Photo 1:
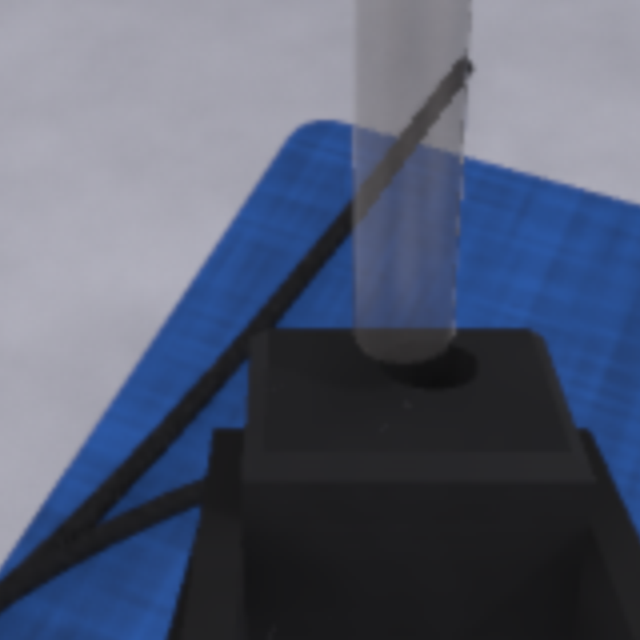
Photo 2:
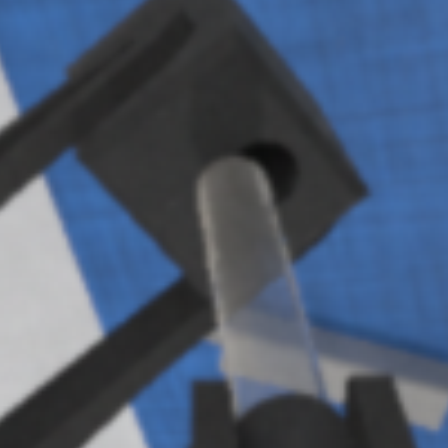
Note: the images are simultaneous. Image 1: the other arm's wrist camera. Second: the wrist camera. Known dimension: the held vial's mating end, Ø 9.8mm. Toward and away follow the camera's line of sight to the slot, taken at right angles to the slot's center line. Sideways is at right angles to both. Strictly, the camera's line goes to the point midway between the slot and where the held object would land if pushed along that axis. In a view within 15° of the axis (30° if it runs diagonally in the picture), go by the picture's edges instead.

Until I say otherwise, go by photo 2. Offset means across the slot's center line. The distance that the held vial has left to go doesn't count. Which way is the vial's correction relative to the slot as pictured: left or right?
Right
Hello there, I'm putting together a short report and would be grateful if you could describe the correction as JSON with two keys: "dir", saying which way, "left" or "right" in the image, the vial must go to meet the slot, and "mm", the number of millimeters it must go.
{"dir": "right", "mm": 4.7}
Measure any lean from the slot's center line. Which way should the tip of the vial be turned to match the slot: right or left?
Left
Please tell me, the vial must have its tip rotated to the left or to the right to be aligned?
To the left.
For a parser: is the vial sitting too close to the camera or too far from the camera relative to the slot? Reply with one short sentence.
It is too close to the camera.
